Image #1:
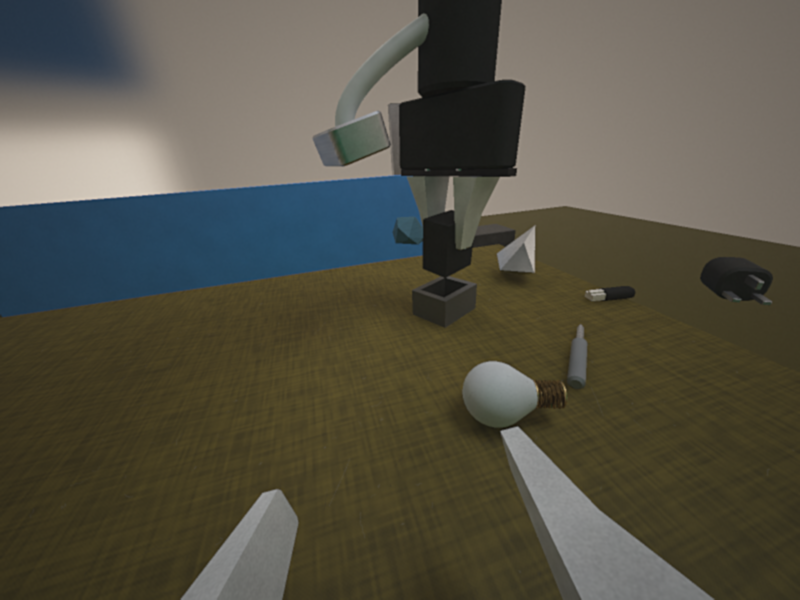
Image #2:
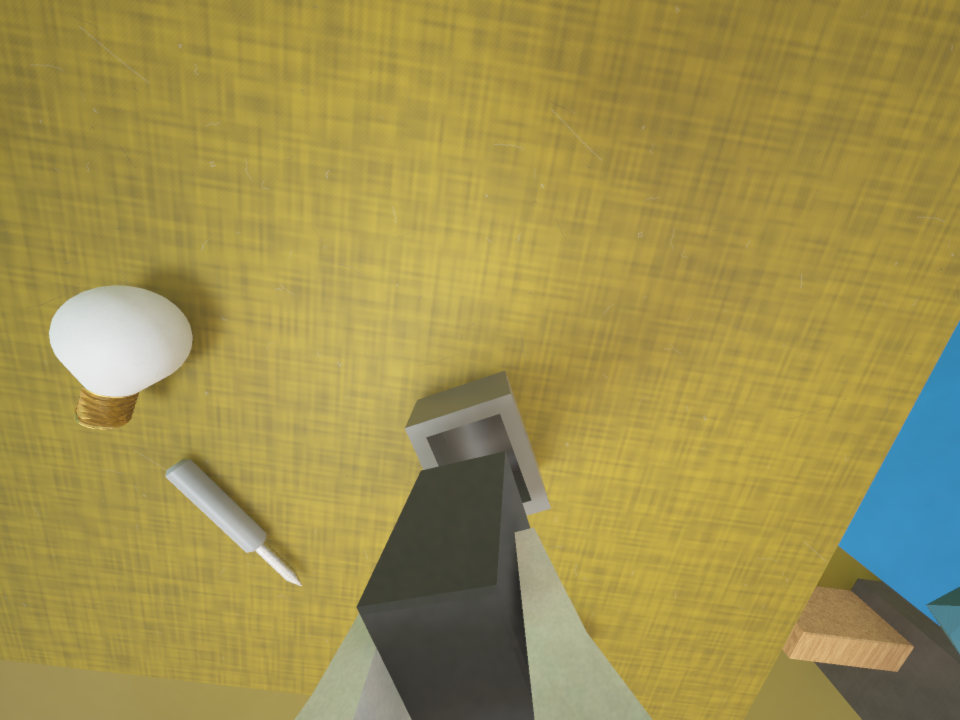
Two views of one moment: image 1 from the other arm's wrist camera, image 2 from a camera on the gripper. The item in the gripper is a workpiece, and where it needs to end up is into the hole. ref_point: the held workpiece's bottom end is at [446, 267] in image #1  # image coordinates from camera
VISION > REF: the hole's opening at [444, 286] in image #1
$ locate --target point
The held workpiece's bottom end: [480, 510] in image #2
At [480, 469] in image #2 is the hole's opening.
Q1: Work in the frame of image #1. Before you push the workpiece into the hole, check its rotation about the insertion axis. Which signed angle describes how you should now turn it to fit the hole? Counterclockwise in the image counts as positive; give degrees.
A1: +2°
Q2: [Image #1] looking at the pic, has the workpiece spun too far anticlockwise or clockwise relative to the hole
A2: clockwise
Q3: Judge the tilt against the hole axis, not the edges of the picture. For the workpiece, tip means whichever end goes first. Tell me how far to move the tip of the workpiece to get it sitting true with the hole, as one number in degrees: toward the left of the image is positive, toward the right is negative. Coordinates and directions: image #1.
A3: -3°
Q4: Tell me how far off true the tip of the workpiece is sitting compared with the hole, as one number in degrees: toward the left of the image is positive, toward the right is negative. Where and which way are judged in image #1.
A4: 3°
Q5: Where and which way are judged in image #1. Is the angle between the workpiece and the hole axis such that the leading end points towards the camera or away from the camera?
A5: Away
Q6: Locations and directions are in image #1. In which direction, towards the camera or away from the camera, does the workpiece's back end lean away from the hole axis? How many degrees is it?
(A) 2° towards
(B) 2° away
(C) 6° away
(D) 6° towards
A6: D
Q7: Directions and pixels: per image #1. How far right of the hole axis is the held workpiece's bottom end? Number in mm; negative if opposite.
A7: 1.8
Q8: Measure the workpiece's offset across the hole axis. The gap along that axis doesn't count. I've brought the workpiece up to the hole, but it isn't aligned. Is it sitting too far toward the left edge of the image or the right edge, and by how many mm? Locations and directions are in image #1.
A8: The right edge, 1.8 mm
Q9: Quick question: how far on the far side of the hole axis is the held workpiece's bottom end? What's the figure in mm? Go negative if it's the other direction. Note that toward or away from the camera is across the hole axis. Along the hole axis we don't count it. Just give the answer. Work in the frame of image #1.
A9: 1.3
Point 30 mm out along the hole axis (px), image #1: [444, 259]
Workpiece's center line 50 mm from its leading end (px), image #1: [449, 218]
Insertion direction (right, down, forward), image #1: [0.06, 0.90, 0.44]
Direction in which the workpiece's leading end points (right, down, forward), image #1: [0.02, 0.85, 0.53]
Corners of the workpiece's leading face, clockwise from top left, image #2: [425, 470], [503, 452], [535, 549], [460, 561]
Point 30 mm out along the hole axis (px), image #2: [480, 524]
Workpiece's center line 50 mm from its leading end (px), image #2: [457, 670]
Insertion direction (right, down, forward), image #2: [0.01, -0.28, 0.96]
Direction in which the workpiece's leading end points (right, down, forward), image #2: [0.11, -0.26, 0.96]
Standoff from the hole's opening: 20.9 mm
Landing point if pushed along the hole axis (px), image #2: [480, 474]
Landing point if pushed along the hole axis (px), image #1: [446, 286]
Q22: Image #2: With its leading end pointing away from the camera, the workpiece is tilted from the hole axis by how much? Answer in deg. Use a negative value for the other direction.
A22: 1
